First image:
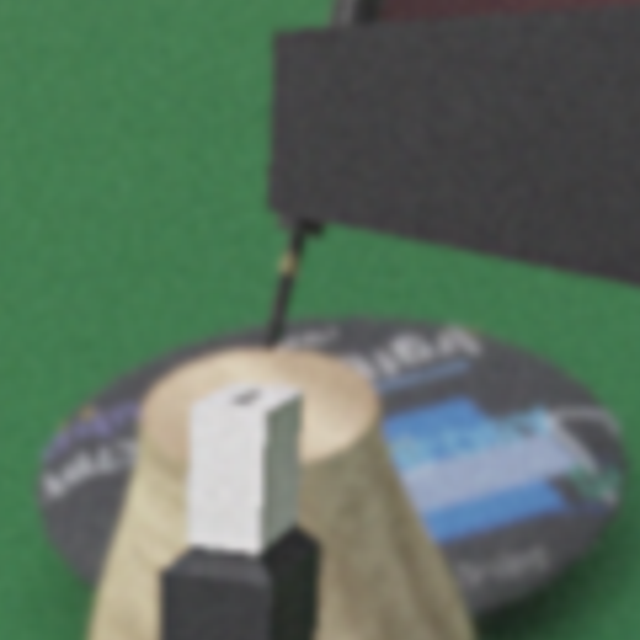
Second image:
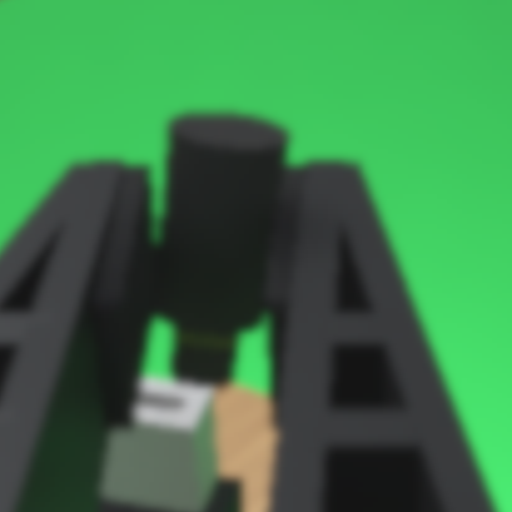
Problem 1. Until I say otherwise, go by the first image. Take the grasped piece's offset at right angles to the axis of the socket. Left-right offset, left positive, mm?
-1.2 mm
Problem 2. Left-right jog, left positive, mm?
1.2 mm
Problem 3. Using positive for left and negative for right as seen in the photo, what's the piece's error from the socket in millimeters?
-1.2 mm
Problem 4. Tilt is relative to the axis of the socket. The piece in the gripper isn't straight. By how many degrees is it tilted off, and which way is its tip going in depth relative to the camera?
8°, tip toward the camera
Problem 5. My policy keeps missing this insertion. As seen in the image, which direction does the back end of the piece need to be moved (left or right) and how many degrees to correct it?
Left, 12 degrees
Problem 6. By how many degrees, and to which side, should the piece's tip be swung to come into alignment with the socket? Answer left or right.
12 degrees, right
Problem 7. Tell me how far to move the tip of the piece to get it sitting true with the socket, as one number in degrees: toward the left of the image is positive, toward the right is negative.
-12°
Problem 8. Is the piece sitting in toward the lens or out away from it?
out
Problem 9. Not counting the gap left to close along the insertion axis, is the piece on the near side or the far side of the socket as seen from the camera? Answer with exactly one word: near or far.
far
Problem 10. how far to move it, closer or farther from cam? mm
closer, 4.4 mm
